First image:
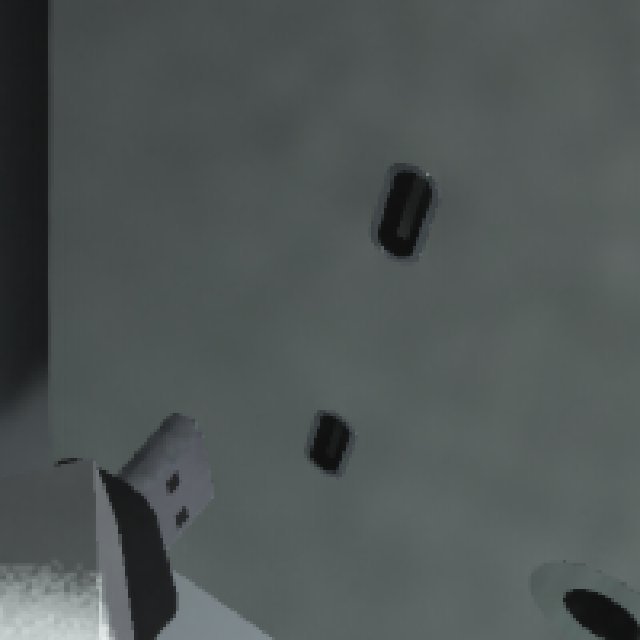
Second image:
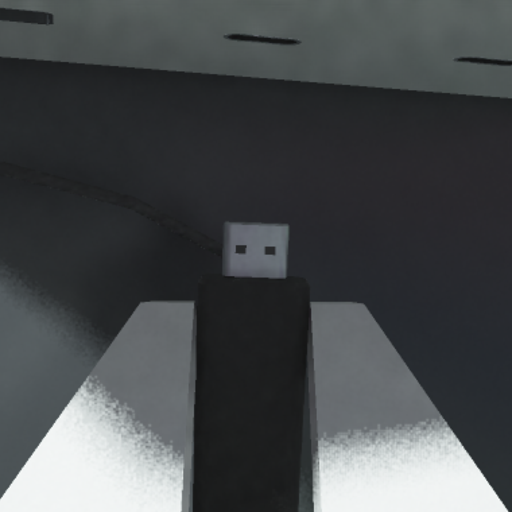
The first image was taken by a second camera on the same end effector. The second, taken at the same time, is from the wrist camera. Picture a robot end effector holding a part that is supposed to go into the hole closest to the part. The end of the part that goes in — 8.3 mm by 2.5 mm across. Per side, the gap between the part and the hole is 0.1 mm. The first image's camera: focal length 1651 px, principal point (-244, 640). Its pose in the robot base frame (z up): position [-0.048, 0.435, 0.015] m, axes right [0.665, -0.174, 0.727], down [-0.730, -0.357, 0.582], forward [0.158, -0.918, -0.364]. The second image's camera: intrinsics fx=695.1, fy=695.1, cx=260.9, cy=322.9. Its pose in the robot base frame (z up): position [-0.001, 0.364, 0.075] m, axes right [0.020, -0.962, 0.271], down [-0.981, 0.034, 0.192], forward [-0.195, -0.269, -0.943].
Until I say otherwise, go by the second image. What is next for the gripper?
Roll the part 15° clockwise, as seen from its rear end. Then guide it straight in.
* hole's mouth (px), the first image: (404, 214)
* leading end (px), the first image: (194, 454)
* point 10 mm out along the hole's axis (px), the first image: (309, 322)
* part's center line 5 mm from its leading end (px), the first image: (143, 511)
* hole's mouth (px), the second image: (262, 39)
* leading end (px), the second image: (256, 222)
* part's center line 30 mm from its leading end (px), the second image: (247, 448)
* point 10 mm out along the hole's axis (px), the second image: (259, 125)
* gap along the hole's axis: 21.8 mm
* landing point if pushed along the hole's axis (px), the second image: (262, 39)
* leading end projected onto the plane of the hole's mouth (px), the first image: (405, 215)
